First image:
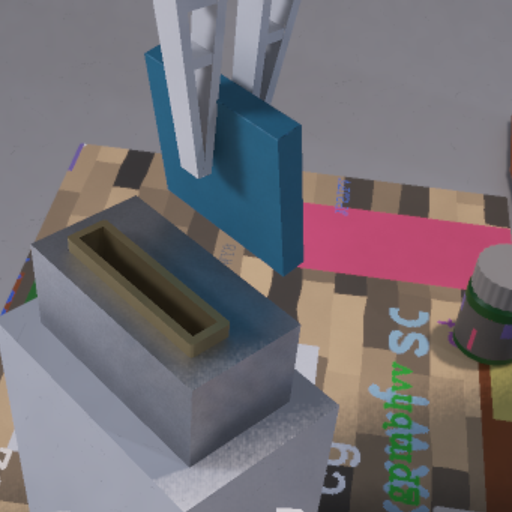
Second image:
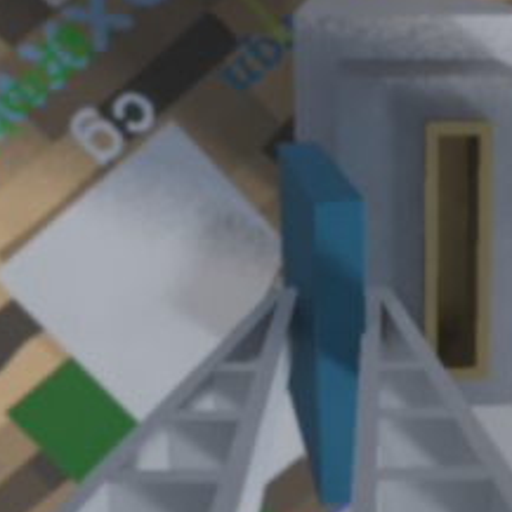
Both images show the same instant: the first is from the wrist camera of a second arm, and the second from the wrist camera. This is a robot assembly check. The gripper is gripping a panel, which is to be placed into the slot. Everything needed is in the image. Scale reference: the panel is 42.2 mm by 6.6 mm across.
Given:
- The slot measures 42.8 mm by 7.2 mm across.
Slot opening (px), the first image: (145, 278)
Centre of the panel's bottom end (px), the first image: (233, 224)
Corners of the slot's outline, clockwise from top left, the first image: (78, 237), (103, 226), (217, 322), (192, 336)
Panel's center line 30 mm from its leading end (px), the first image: (223, 127)
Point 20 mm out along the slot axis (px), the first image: (143, 208)
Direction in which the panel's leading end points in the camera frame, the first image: [0.08, 0.60, 0.80]
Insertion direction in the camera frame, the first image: [-0.05, 0.69, 0.72]
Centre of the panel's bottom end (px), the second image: (300, 262)
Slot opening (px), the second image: (457, 254)
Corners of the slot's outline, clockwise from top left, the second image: (438, 135), (480, 134), (476, 367), (436, 368)
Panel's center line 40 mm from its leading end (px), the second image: (340, 354)
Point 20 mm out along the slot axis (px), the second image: (472, 294)
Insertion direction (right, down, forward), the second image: [-0.04, -0.18, 0.98]
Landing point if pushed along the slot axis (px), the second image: (301, 258)
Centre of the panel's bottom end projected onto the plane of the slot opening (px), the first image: (232, 231)
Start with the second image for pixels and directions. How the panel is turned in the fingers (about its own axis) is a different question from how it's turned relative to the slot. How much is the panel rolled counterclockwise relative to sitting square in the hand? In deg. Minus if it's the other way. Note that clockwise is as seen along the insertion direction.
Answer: 0
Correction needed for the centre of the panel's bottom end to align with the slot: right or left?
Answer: Right
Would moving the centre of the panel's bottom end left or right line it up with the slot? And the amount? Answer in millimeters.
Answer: Right, 27 mm
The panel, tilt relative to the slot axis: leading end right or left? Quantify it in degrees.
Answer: Left, 10 degrees
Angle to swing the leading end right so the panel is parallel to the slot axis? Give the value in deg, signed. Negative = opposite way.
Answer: 10
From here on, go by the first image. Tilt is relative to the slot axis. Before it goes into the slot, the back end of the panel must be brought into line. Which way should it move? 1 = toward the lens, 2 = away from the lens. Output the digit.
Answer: 2
